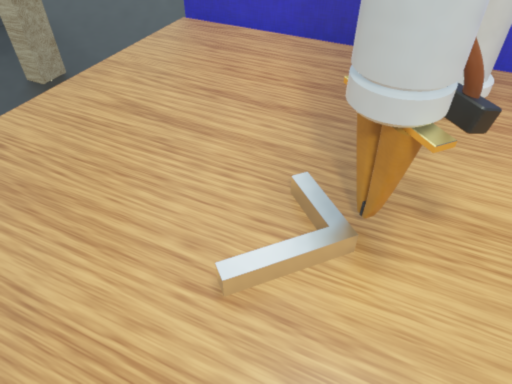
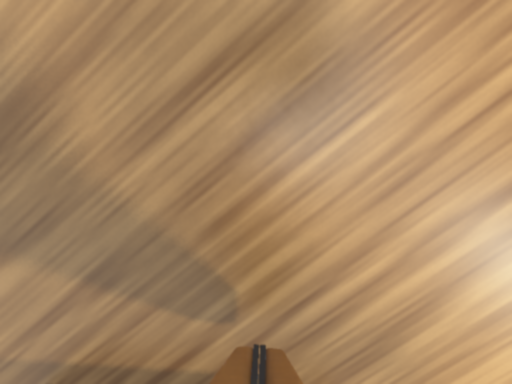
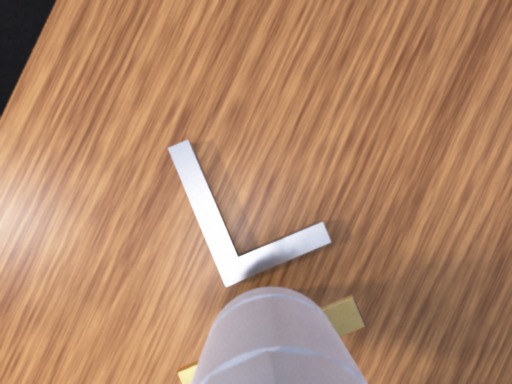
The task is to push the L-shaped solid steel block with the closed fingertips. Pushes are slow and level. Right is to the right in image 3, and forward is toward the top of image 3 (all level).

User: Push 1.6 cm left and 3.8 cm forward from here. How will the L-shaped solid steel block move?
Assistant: It slides along with almost no turn.
